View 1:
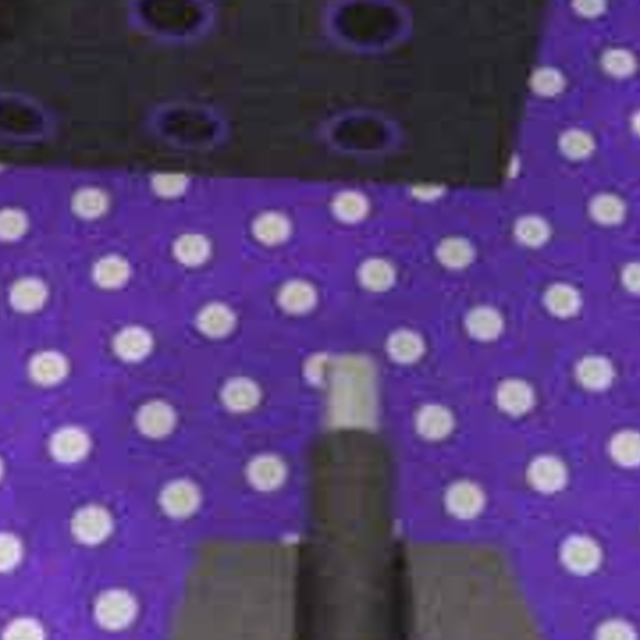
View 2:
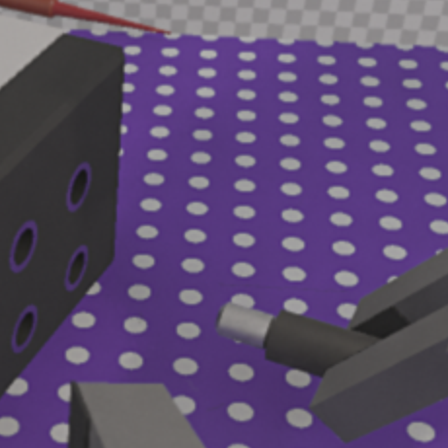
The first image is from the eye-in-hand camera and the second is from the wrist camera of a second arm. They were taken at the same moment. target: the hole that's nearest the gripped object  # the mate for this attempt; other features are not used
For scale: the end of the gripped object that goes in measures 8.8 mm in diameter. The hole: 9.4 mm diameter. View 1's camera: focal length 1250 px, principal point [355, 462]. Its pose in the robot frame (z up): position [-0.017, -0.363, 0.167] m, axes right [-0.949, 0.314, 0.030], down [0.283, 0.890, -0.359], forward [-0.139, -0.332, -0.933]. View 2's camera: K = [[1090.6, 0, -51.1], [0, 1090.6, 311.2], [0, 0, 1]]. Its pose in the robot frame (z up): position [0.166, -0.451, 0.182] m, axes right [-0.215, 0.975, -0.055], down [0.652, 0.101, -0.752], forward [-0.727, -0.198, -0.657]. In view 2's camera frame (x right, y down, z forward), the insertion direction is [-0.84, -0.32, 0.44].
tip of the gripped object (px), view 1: [351, 359]
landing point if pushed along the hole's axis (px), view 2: [76, 268]
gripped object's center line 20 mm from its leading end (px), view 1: [350, 485]
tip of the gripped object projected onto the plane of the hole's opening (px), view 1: [360, 134]
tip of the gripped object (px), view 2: [219, 317]

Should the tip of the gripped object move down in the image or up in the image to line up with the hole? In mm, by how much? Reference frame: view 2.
0 mm
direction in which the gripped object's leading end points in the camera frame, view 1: [0.00, -0.93, 0.36]
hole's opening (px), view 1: [360, 134]
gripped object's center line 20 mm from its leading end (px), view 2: [298, 342]
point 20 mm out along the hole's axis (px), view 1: [356, 242]
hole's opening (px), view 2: [76, 268]

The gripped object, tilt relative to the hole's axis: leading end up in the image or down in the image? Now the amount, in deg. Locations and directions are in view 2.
1° down
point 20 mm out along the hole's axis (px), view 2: [145, 291]
